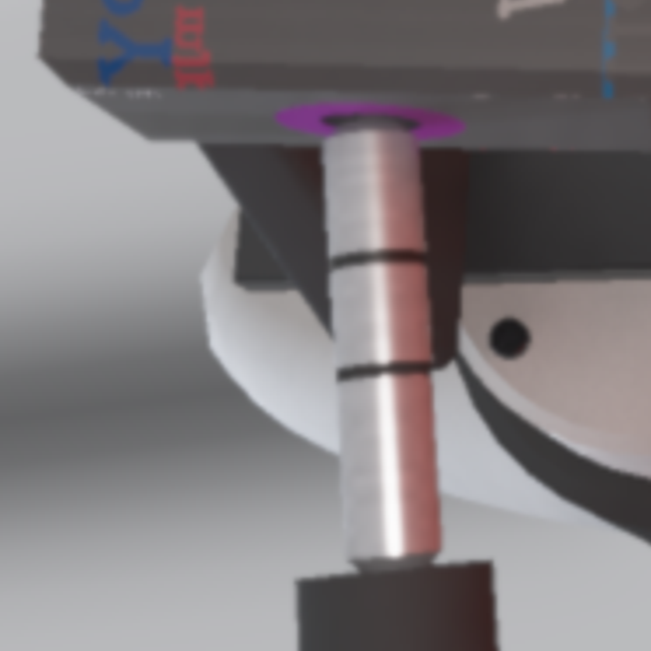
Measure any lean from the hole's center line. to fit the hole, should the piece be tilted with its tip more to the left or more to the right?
right
